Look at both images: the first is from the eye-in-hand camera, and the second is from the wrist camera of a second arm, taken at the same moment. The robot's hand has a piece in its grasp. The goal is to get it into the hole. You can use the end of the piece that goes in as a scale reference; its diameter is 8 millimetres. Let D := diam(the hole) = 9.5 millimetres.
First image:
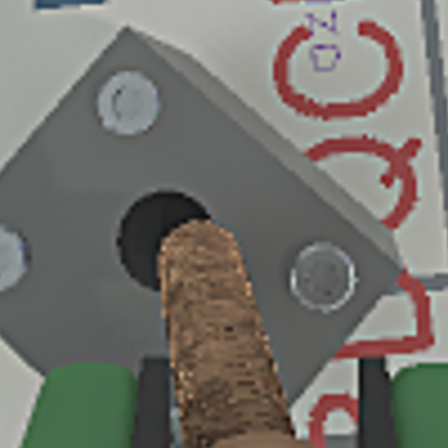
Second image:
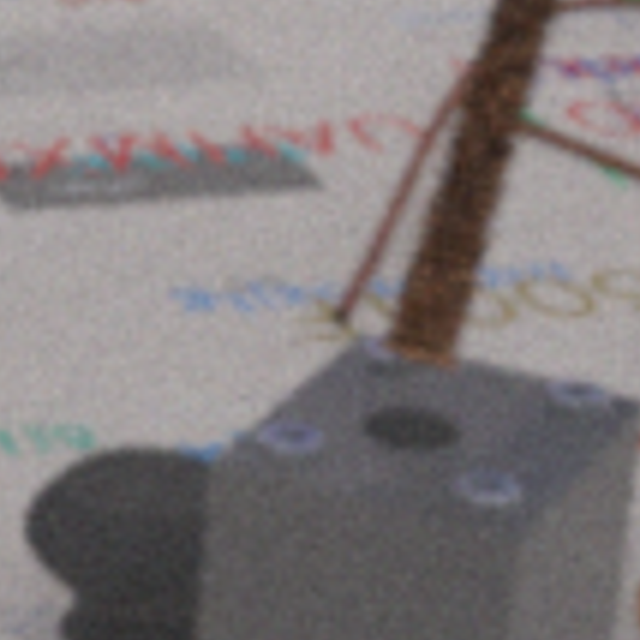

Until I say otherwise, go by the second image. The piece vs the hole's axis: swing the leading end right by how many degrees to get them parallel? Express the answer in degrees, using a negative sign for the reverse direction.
11
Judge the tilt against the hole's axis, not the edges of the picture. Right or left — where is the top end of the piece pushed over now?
It is pushed over to the right.
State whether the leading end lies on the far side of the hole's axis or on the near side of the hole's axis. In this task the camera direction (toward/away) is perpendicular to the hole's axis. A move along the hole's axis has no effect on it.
far side
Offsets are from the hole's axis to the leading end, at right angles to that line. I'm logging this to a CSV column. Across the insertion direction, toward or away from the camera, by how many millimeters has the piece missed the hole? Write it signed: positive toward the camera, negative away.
-4
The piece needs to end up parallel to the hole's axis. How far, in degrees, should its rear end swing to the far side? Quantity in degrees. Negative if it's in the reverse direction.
-16
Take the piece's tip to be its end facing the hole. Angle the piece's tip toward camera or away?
away
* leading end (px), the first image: (199, 261)
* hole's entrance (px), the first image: (166, 240)
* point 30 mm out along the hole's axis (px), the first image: (116, 268)
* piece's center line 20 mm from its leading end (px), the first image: (219, 352)
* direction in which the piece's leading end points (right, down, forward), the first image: [-0.13, -0.09, 0.99]
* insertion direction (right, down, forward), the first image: [0.06, 0.19, 0.98]
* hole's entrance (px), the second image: (410, 428)
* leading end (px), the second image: (417, 356)
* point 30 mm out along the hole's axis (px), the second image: (444, 121)
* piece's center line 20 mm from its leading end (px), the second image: (481, 149)
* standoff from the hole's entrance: 6 mm
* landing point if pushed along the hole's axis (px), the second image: (411, 411)
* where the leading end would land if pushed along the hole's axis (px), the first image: (205, 256)
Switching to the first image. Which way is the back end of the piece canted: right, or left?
It's canted right.
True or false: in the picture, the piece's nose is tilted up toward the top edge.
True
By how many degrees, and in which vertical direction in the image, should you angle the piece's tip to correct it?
16° down
